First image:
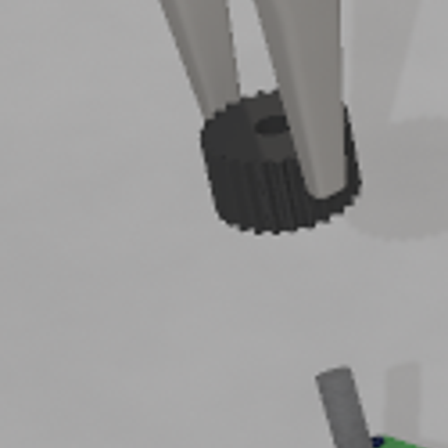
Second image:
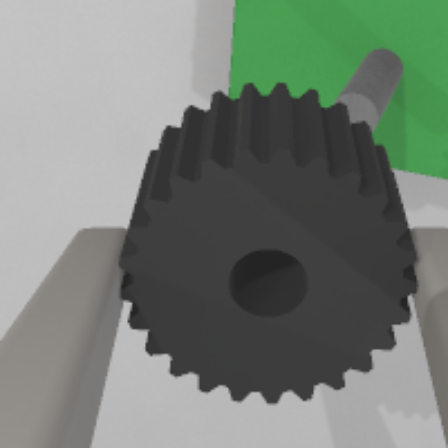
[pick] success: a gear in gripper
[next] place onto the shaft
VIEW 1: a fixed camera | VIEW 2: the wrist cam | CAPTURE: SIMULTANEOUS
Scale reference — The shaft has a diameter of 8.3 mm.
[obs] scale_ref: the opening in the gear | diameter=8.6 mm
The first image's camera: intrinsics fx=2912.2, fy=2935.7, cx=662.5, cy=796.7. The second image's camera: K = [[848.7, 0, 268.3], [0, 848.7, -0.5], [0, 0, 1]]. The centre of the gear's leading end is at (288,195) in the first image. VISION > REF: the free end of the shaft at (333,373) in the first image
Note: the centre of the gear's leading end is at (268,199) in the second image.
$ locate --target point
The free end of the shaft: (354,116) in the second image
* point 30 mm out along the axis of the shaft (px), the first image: (296,244)
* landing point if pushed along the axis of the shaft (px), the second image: (338,97)
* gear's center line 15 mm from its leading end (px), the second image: (268,271)
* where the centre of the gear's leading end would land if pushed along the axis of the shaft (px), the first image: (337,367)
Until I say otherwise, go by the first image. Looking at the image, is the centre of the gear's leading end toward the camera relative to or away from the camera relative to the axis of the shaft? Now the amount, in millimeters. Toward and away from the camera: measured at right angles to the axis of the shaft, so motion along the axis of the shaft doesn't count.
away, 4 mm
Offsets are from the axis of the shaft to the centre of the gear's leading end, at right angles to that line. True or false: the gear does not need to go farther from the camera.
True
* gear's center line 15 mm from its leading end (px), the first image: (275,133)
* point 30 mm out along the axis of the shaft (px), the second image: (309,191)
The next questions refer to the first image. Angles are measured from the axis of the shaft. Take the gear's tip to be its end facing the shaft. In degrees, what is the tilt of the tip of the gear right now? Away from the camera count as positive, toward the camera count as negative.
+18°
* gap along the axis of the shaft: 40 mm
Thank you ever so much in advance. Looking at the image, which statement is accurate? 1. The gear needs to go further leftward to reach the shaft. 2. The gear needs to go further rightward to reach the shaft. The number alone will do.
1
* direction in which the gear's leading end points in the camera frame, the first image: [0.10, 0.74, 0.67]
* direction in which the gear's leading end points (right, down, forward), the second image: [0.00, -0.31, 0.95]
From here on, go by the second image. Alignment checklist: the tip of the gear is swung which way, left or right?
left
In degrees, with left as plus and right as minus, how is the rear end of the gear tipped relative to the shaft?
-17°
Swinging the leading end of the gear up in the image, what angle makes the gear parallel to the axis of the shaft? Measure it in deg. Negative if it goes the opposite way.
-5
